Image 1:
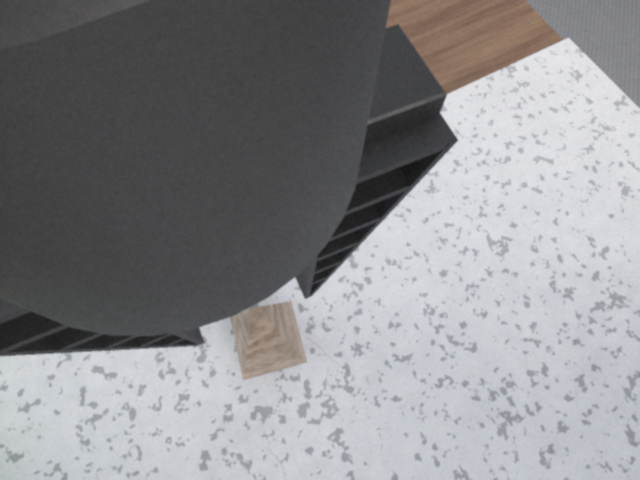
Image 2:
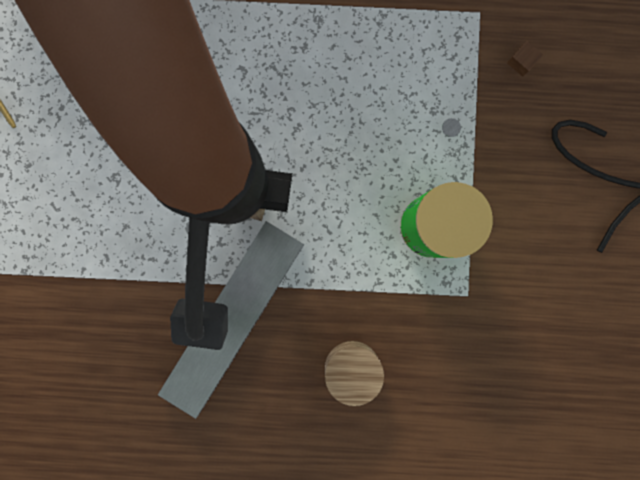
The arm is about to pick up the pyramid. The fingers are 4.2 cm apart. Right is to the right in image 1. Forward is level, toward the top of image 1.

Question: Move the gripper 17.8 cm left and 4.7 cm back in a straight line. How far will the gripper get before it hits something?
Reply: About 12.5 cm
